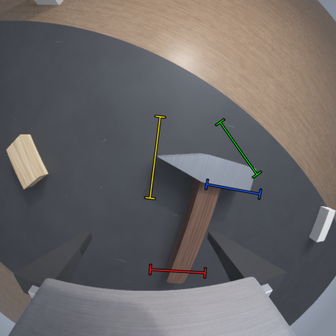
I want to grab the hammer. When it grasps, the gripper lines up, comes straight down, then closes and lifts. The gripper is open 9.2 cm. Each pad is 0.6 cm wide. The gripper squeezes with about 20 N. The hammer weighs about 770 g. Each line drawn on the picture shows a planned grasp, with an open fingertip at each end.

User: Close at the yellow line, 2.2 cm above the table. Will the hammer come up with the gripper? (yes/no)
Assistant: no
